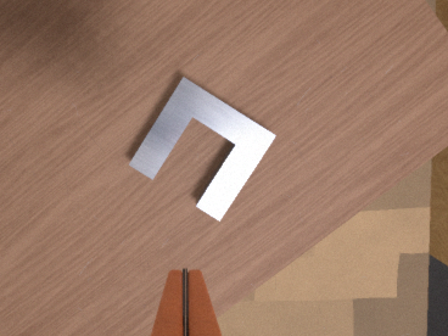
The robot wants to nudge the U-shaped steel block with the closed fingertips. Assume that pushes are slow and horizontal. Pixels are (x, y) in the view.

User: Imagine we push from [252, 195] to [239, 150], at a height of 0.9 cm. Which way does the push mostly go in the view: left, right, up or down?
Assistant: up

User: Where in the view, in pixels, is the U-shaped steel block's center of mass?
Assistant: [205, 142]

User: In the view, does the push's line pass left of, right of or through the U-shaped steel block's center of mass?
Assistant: Right of it

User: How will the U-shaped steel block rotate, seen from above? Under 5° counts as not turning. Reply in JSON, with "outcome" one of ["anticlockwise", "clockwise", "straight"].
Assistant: {"outcome": "anticlockwise"}
